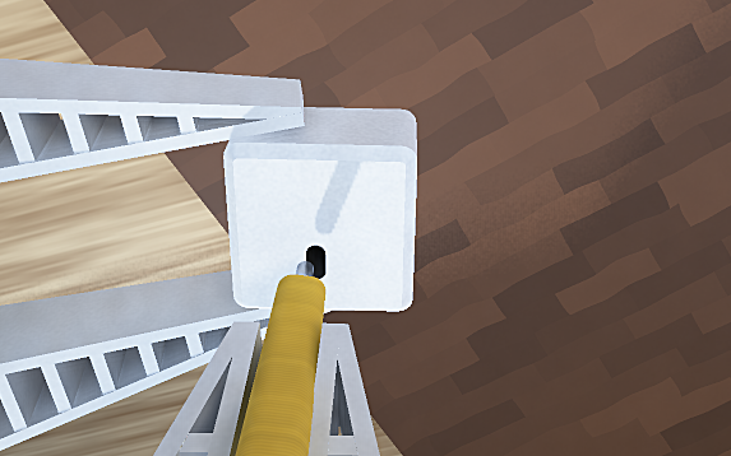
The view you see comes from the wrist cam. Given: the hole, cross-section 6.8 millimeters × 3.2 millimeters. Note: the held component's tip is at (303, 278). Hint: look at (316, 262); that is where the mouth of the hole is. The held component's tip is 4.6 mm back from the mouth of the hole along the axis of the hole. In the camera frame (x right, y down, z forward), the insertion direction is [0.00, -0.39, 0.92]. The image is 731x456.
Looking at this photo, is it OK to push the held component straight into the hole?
No. Swing the held component's tail end 12° to the far side, pivoting on its tip. Twist it 8° counterclockwise, as seen from its tail end. Shift the held component 1.5 mm right. Then guide it straight in.
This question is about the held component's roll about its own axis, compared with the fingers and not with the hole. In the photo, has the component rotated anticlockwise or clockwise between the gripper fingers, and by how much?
It has rotated 8° clockwise between the fingers.
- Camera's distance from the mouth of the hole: 13.7 cm
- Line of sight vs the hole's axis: 35°
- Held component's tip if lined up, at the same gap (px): (313, 279)
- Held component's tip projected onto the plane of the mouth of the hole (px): (307, 261)
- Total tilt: 12°
